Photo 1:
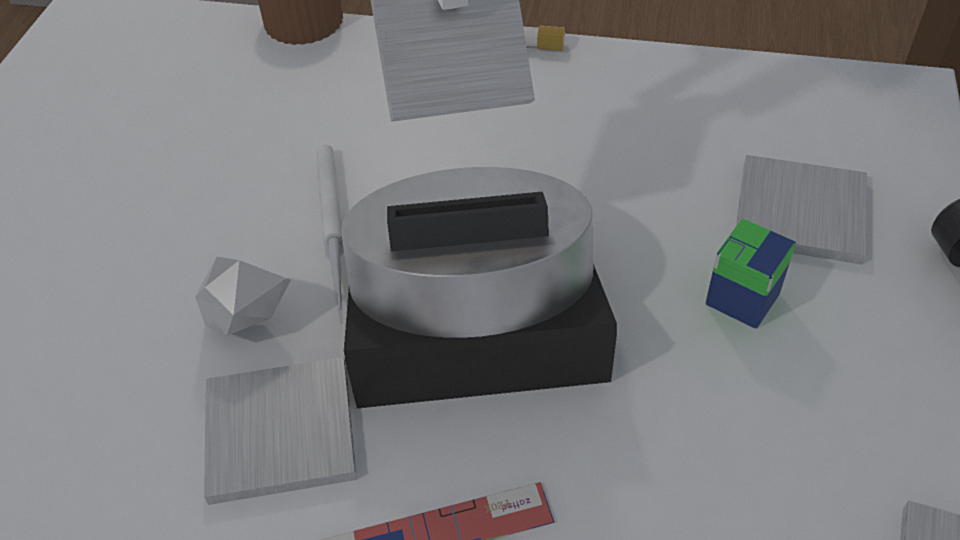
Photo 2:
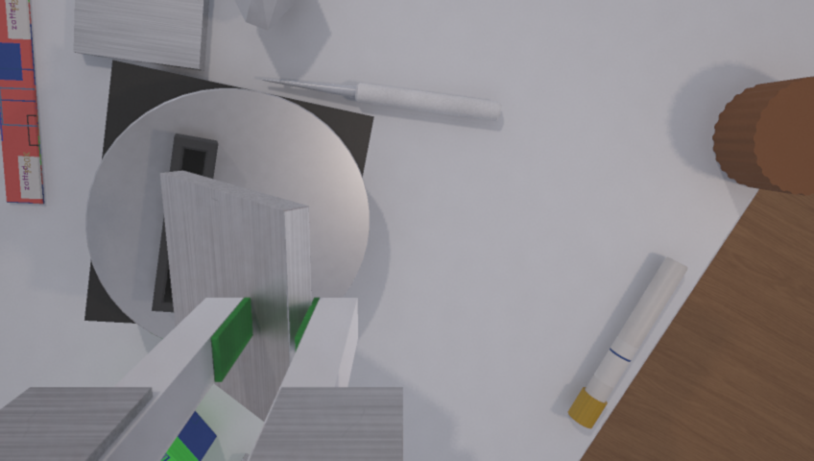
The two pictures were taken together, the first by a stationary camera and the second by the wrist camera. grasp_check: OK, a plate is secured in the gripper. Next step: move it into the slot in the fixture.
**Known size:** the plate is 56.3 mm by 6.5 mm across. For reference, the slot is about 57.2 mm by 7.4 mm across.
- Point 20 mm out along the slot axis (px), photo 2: (182, 243)
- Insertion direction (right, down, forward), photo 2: [-0.34, -0.23, 0.91]
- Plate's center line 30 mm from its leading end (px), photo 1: (451, 33)
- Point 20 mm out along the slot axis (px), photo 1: (462, 159)
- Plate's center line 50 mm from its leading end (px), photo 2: (278, 318)
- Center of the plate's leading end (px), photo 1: (463, 111)
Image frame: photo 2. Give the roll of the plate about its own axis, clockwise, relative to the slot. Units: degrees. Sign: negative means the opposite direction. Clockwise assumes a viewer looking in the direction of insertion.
-12
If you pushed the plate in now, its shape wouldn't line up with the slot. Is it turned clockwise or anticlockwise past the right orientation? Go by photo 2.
It's turned anticlockwise past it.
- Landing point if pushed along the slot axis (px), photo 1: (471, 205)
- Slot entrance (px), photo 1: (466, 205)
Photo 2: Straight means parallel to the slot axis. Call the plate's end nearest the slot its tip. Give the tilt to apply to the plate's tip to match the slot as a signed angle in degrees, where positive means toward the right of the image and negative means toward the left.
+27°
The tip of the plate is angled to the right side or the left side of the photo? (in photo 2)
It is angled to the left side.
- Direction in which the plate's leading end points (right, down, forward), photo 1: [0.16, 0.99, 0.03]
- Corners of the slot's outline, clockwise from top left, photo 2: (183, 148), (206, 152), (184, 304), (163, 302)
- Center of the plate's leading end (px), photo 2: (180, 266)
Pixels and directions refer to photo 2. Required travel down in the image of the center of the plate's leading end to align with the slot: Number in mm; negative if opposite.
-1.9
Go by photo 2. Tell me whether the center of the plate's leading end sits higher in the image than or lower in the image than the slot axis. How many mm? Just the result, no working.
Lower, 1.9 mm
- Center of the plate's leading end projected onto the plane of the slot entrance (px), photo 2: (184, 234)
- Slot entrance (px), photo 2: (184, 228)
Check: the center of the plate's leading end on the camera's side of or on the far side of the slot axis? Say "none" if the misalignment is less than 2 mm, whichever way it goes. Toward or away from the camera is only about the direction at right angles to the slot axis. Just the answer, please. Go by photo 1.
none
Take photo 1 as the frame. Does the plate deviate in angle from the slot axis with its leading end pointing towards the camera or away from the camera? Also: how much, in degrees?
Towards, 27 degrees
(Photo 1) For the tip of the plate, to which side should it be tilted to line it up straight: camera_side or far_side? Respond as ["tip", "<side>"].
["tip", "far_side"]
